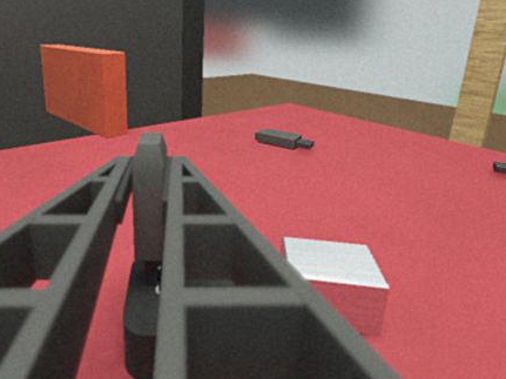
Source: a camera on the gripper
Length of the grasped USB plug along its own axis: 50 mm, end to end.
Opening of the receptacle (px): (166, 279)
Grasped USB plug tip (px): (152, 274)
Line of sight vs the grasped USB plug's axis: 51°
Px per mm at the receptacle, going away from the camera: 2.0
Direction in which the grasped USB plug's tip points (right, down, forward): [-0.01, 0.96, 0.27]

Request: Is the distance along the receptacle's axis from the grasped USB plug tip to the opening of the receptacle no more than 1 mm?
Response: Yes
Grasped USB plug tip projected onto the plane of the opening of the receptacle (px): (152, 274)
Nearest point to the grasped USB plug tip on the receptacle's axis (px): (166, 278)

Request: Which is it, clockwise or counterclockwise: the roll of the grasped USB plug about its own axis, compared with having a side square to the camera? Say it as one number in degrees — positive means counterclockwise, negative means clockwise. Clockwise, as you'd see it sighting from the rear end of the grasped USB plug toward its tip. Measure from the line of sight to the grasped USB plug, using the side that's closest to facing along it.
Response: -5

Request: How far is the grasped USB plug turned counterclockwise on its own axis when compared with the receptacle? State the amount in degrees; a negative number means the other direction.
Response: -1

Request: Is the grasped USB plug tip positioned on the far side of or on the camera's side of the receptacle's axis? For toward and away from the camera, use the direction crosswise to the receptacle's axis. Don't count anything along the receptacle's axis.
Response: Far side

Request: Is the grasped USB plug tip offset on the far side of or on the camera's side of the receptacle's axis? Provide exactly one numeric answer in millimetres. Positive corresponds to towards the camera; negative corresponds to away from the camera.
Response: -3
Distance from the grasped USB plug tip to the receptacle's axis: 5 mm
